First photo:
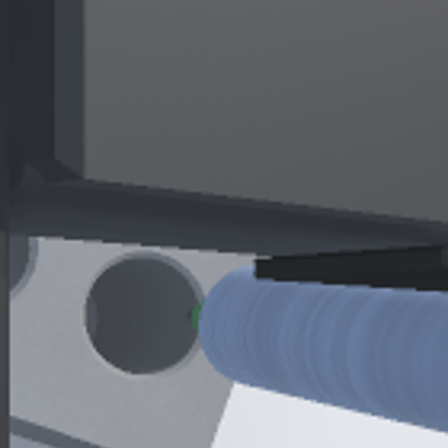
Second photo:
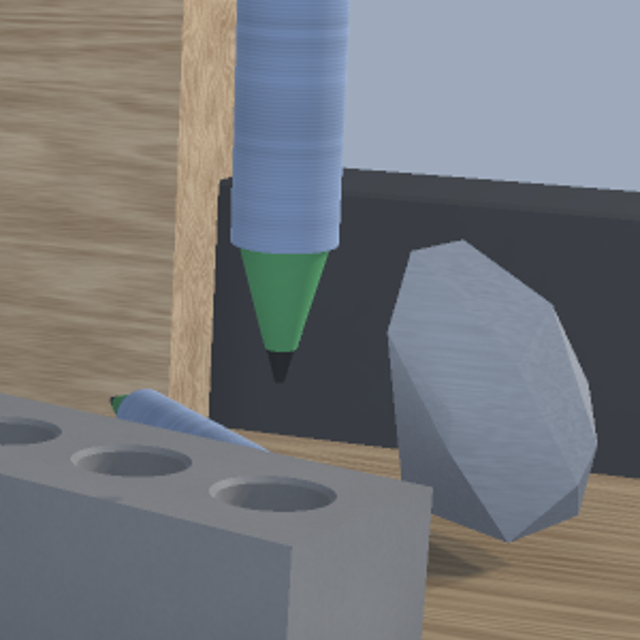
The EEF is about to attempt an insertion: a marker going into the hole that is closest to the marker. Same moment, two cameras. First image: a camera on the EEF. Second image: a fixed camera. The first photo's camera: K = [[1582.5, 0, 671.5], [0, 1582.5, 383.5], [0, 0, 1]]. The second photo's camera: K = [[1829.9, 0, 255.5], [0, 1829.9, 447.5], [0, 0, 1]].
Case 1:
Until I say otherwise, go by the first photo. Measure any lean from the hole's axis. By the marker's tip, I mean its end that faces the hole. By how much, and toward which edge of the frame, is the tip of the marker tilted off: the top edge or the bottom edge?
4° toward the top edge

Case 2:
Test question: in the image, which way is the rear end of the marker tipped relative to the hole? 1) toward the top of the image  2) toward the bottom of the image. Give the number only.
2

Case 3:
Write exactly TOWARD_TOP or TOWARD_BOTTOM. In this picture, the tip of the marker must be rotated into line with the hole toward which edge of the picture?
TOWARD_BOTTOM
